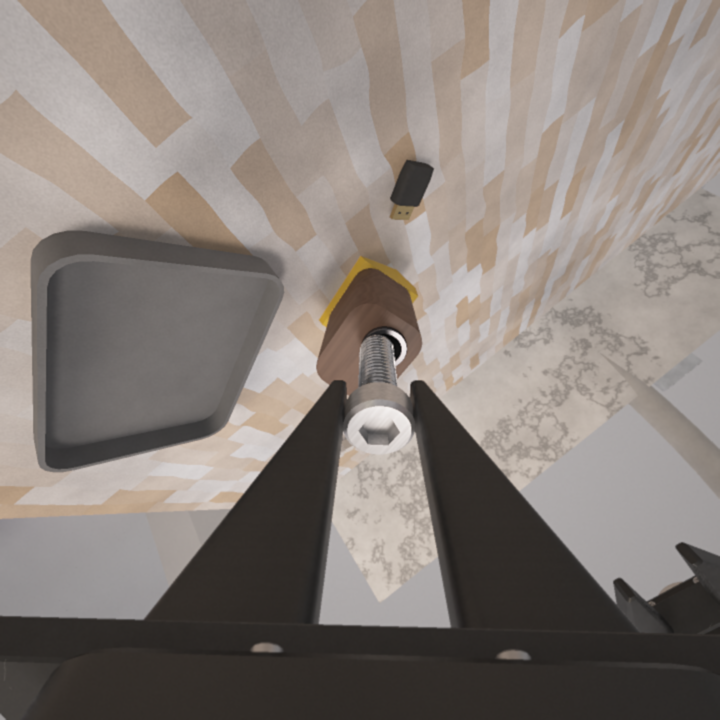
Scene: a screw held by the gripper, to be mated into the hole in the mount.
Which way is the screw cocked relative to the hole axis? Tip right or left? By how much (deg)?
0°
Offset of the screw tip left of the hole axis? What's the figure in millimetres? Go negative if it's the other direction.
3.6
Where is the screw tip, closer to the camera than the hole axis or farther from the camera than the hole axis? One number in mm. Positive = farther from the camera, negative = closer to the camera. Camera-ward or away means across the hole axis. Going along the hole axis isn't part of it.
-1.6
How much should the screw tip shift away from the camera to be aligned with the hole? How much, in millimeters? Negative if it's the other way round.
1.6
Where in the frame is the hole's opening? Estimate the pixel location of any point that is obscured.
[384, 349]
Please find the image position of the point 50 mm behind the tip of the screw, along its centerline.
[378, 417]
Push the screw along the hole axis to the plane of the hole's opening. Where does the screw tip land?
[376, 347]
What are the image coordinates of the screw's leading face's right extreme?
[391, 348]
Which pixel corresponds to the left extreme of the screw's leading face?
[361, 349]
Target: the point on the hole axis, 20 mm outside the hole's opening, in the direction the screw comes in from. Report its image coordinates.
[385, 371]
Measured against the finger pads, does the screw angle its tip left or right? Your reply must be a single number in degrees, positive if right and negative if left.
0
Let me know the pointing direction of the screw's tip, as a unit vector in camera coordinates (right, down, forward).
[0.02, -0.52, 0.86]
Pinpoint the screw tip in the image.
[376, 349]
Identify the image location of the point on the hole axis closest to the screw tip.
[384, 351]
